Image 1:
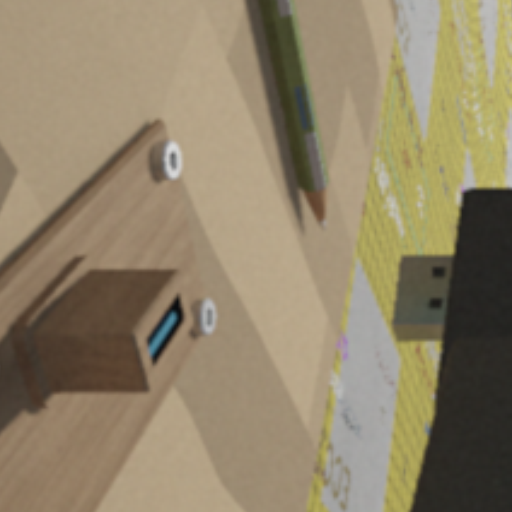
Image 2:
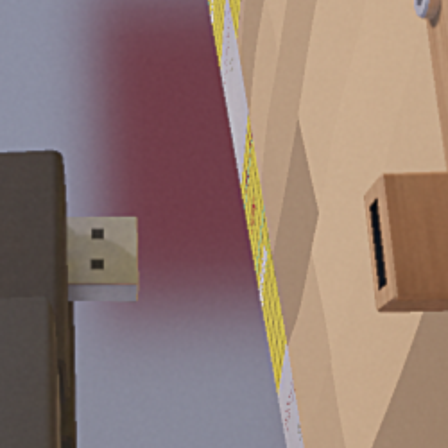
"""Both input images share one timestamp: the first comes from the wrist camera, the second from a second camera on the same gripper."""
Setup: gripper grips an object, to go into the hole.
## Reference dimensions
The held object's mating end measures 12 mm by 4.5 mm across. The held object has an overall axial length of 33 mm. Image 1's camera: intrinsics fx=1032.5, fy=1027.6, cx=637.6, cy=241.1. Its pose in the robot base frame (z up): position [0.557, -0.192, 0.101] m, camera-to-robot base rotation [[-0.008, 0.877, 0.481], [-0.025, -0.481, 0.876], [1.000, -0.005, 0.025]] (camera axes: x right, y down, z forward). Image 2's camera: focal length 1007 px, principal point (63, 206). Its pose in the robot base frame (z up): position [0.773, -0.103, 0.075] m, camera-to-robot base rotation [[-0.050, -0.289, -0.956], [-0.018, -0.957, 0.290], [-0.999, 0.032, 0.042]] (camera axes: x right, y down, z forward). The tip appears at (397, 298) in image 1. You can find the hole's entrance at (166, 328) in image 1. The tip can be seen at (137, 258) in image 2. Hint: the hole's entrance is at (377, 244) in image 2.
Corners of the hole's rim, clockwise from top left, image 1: (179, 291), (185, 318), (153, 367), (145, 339)
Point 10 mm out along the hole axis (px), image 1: (238, 328)
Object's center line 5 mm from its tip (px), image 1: (434, 297)
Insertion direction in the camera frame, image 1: [-1.00, 0.00, -0.03]
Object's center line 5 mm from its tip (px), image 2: (102, 258)
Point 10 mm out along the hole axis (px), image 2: (304, 246)
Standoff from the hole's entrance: 33 mm
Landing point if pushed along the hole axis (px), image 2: (369, 251)
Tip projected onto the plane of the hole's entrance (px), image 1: (159, 299)
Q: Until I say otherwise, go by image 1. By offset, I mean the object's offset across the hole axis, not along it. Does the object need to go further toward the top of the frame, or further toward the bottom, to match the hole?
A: Further toward the bottom
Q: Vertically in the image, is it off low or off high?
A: High
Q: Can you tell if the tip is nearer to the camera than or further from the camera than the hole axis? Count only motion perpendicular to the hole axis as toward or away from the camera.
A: Nearer
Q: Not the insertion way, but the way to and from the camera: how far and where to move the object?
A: 2 mm farther from the camera
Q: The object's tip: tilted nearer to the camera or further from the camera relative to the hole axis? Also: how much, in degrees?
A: 2° nearer
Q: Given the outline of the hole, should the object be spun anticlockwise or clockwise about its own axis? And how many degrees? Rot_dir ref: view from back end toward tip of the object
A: 22° clockwise
